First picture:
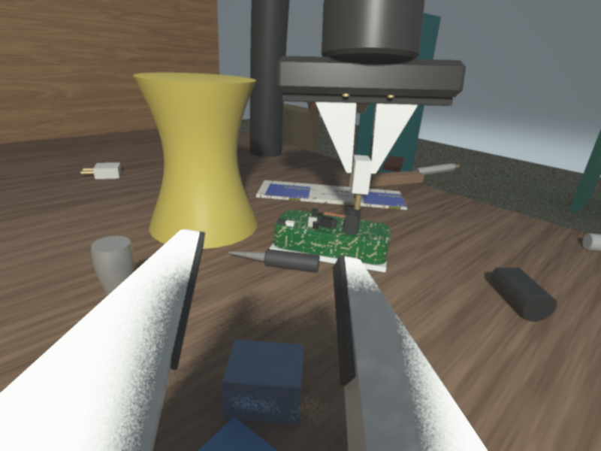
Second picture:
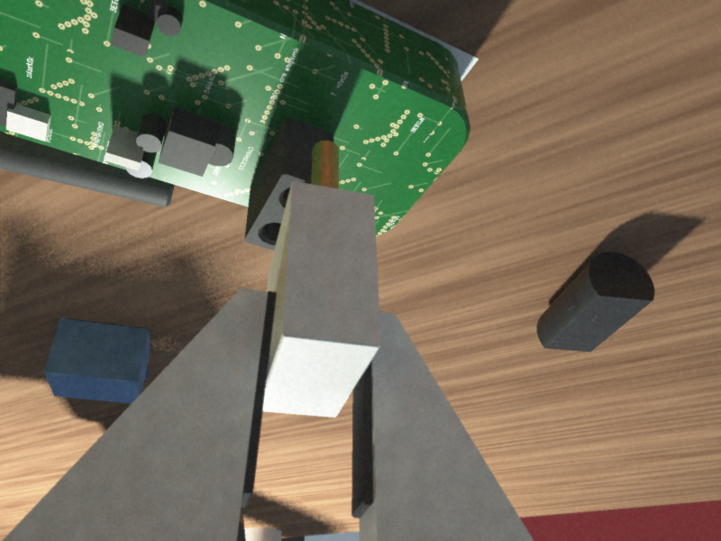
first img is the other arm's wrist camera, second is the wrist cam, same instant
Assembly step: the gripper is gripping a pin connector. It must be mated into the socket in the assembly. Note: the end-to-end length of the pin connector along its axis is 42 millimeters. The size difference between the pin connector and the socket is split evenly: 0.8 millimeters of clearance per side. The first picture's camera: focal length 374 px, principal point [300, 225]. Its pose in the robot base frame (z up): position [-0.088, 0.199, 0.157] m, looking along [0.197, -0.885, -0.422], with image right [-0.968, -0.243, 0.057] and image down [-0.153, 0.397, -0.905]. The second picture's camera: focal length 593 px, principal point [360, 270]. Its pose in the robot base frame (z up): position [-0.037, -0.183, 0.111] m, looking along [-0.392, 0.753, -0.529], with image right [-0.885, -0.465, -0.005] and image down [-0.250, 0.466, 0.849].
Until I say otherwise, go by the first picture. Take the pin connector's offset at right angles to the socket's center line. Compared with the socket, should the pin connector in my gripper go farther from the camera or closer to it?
It should go closer to the camera.

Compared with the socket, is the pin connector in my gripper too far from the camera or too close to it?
It's too far from the camera.

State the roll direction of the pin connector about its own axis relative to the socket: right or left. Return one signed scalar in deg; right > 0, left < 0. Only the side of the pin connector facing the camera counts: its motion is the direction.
12.2

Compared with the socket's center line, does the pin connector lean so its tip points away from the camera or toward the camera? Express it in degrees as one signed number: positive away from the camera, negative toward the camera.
0.0
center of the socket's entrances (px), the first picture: [353, 211]
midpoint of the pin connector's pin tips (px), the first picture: [356, 206]
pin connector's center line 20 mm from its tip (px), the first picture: [358, 184]
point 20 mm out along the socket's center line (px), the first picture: [356, 188]
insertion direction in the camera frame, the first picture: [-0.07, 0.93, 0.36]
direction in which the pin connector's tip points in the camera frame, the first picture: [-0.07, 0.93, 0.36]
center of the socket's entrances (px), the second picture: [287, 217]
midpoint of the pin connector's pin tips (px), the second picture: [318, 173]
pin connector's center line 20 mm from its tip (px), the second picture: [316, 259]
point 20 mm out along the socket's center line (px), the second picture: [282, 300]
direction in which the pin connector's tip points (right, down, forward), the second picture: [-0.02, -0.81, 0.58]
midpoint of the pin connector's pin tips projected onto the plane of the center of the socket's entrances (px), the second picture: [318, 173]
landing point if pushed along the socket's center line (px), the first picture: [356, 206]

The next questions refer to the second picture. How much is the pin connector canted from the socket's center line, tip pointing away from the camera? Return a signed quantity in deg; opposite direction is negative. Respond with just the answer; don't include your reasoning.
0.2

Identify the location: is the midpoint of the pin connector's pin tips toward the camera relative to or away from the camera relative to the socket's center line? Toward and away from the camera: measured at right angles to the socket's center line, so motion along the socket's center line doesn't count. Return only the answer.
toward
